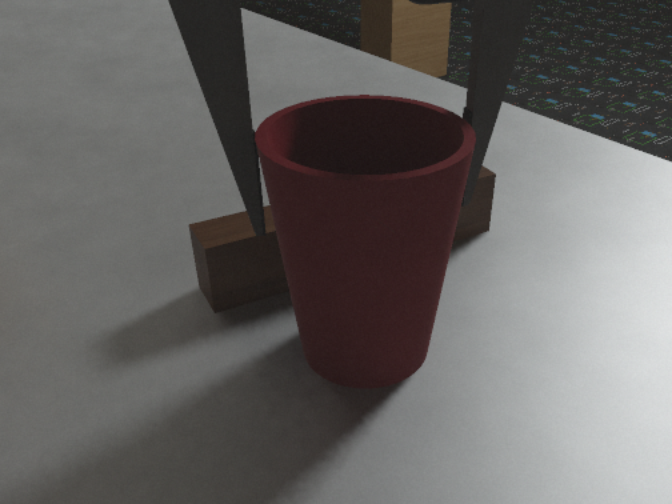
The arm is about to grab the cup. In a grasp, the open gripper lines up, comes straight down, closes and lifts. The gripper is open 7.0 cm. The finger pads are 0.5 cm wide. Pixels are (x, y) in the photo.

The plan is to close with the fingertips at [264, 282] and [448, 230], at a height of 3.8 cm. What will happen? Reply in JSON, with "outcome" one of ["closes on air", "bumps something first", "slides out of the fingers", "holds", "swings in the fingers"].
{"outcome": "holds"}
